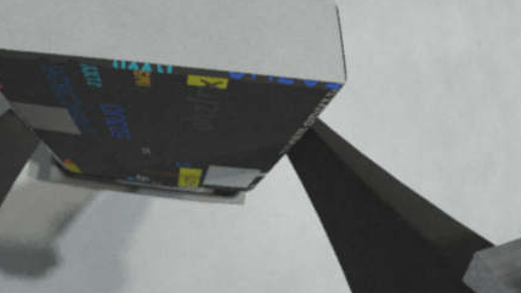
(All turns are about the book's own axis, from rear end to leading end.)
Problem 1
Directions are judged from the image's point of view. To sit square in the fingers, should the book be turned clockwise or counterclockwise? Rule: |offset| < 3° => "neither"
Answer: counterclockwise
